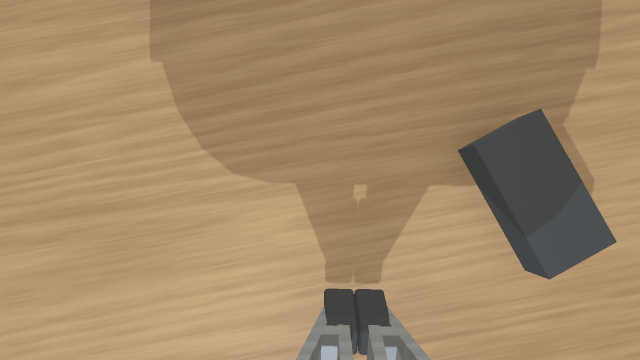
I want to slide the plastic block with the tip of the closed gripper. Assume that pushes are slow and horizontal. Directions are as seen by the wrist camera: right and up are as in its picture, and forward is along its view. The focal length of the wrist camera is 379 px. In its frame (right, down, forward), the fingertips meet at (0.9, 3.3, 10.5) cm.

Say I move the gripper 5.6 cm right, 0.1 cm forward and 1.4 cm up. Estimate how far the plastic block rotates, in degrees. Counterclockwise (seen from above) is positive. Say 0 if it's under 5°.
33

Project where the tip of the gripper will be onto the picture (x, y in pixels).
(553, 246)

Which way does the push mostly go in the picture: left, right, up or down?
right

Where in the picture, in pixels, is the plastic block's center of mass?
(532, 193)
